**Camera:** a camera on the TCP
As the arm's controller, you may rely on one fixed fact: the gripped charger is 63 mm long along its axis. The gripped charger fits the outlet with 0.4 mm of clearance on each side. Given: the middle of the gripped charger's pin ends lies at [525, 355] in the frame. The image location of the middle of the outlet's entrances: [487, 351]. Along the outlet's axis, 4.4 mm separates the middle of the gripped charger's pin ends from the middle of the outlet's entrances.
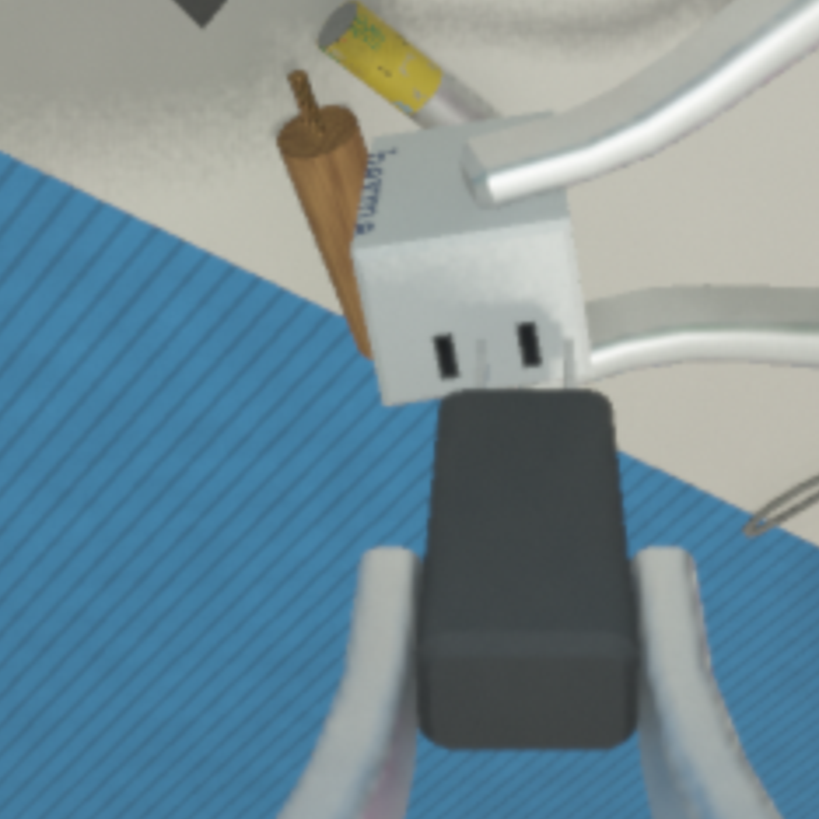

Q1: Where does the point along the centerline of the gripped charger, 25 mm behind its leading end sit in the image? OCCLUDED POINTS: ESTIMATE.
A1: [525, 466]

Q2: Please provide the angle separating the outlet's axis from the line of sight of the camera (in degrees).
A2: 31.3

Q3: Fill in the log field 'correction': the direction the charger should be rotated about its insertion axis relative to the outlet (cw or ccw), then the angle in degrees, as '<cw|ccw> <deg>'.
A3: ccw 8.1

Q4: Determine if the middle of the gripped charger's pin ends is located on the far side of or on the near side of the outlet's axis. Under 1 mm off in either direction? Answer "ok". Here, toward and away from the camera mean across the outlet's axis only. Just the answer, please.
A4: near side

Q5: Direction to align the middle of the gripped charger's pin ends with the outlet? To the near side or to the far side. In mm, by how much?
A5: 1.7 mm to the far side

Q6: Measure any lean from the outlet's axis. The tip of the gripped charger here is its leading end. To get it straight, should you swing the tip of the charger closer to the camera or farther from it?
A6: farther

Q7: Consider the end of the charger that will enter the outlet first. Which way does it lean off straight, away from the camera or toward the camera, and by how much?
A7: Toward the camera, 2.8°

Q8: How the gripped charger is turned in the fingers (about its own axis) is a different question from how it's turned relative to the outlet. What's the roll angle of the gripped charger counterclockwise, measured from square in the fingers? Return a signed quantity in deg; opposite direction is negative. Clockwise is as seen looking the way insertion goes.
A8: 0.0

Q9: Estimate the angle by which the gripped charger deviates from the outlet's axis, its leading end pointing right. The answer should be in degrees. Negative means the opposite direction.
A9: 1.7

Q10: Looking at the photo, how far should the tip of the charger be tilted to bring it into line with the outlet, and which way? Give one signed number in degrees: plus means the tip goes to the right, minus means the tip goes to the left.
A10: -1.7°
